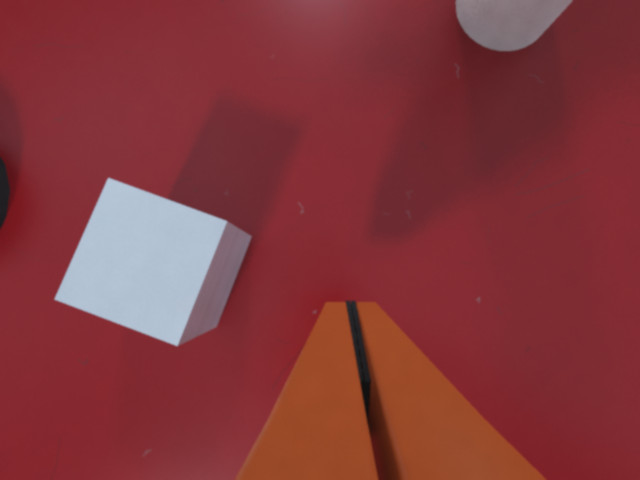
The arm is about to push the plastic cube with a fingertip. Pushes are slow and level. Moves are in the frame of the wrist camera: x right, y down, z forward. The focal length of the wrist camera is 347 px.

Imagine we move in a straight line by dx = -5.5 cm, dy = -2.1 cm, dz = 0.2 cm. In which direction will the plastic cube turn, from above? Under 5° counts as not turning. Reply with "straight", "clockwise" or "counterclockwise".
counterclockwise
